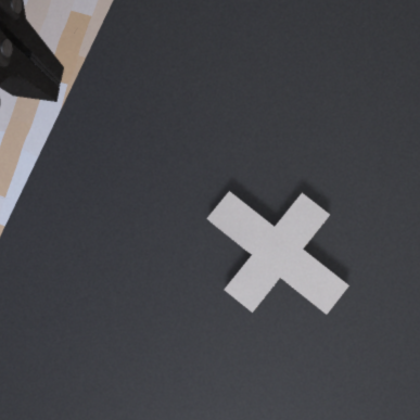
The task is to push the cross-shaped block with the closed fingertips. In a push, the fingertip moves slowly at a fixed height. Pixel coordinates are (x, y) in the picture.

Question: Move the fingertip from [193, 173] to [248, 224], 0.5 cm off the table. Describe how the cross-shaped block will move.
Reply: It slides along with almost no turn.
